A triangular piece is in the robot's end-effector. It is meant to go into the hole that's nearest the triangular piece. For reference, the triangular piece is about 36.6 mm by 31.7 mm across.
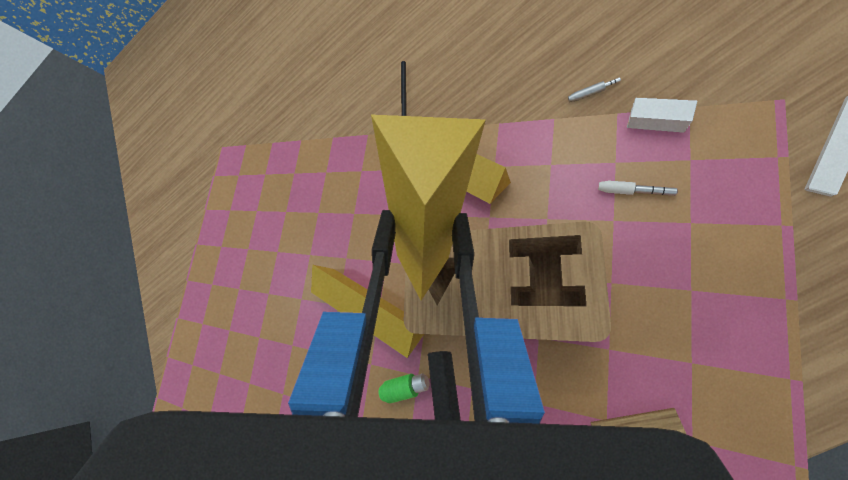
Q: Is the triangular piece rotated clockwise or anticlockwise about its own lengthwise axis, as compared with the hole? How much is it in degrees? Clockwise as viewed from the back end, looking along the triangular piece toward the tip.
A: anticlockwise, 0.9 deg
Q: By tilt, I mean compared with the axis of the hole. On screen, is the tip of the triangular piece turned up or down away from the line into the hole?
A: down
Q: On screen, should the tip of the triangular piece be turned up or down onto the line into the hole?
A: up
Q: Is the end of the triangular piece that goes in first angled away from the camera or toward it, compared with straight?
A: away
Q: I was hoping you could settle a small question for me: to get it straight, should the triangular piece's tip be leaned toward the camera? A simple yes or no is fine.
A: Yes
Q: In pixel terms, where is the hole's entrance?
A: (437, 273)
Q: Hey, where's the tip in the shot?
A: (422, 271)
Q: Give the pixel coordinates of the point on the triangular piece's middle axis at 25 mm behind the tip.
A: (422, 259)
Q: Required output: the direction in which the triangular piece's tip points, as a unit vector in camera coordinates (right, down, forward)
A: [-0.02, 0.37, 0.93]
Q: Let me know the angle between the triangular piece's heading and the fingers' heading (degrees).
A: 55.7 deg
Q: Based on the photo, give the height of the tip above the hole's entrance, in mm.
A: 31.5 mm
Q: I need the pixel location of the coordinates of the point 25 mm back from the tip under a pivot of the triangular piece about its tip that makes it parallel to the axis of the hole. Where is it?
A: (407, 266)
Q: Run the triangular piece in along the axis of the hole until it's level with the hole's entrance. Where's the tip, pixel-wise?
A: (437, 276)
